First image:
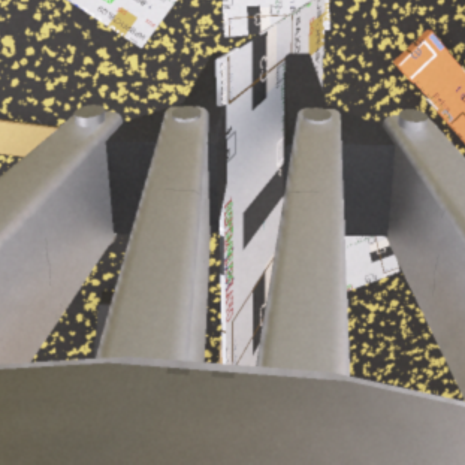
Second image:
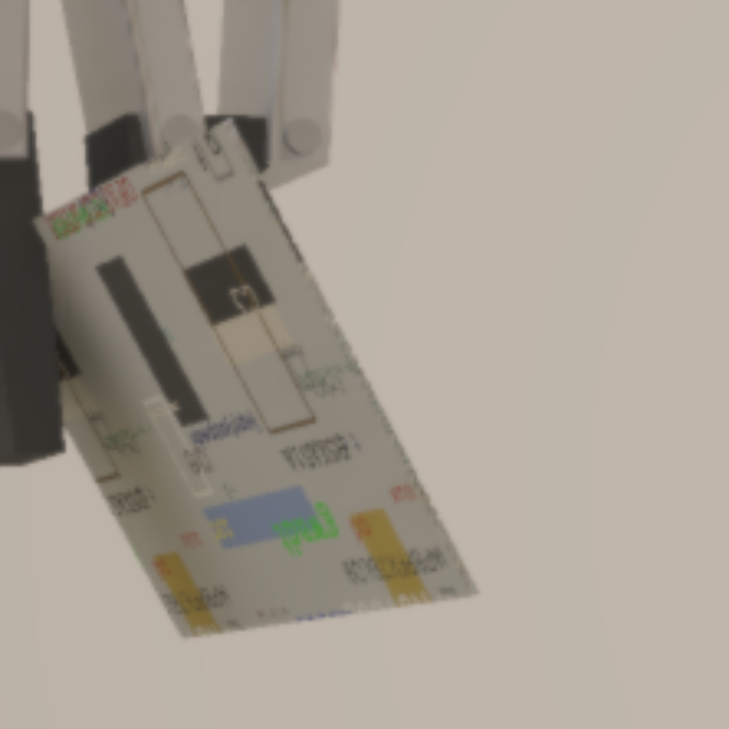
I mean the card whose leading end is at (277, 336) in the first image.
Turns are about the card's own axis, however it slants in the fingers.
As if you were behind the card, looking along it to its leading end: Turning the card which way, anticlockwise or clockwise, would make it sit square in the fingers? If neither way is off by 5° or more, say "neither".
anticlockwise
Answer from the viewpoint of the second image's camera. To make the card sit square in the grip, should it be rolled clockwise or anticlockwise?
clockwise
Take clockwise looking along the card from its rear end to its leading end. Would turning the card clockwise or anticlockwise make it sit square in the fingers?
anticlockwise
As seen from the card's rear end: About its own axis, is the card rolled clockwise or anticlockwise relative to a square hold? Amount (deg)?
24° clockwise
